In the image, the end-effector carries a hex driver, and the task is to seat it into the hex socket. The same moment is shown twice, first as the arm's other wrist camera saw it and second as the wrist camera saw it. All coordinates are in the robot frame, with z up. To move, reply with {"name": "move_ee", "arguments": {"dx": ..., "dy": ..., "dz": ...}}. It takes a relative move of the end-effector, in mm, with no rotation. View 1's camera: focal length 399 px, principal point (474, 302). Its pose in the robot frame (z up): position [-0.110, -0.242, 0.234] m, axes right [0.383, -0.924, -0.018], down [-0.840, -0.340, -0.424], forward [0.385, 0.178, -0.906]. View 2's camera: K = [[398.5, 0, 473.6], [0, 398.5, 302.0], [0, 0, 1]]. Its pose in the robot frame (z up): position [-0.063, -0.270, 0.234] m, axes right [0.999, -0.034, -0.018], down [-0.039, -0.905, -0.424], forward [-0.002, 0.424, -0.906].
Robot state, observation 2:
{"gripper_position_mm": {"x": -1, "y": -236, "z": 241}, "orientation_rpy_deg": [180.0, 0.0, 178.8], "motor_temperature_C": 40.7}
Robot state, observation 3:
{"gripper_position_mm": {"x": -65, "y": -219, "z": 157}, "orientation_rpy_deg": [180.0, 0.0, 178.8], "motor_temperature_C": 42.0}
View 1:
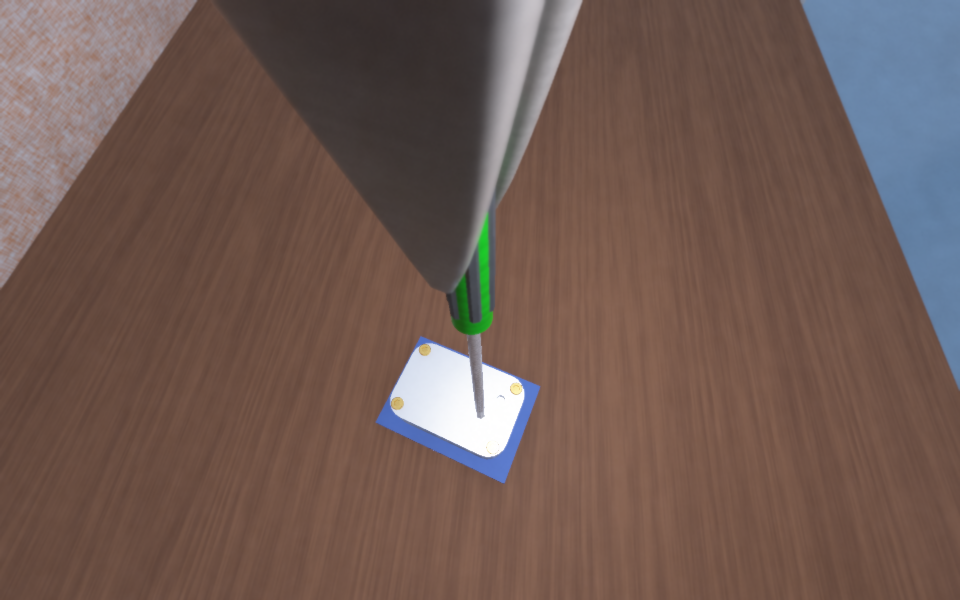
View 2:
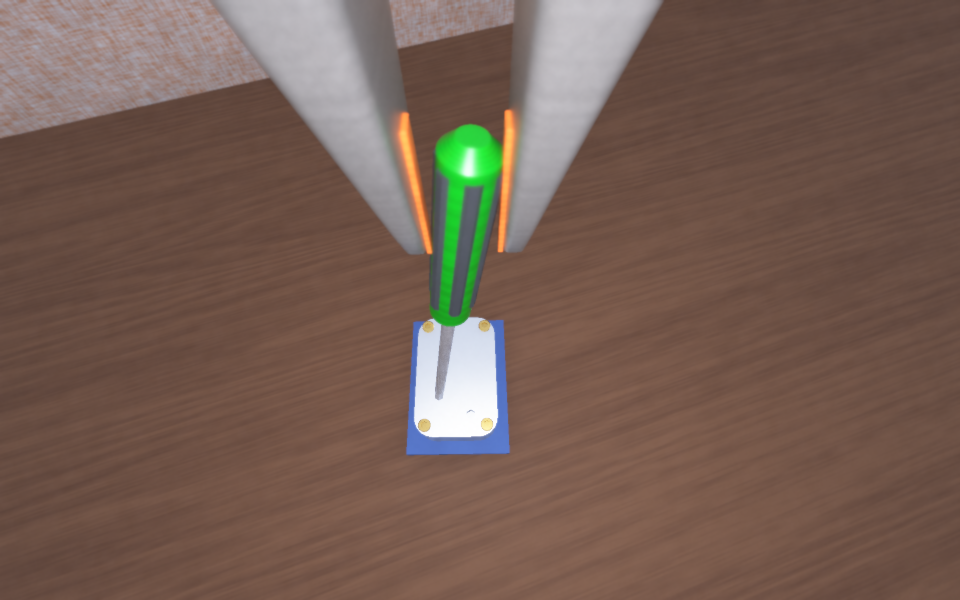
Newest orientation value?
[180.0, 0.0, 178.8]
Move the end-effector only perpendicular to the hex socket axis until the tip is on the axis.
{"name": "move_ee", "arguments": {"dx": 14, "dy": -5, "dz": 0}}
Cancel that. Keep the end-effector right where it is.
{"name": "move_ee", "arguments": {"dx": 0, "dy": 0, "dz": 0}}
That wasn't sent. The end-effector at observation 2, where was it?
{"x": -1, "y": -236, "z": 241}
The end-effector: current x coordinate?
-65 mm
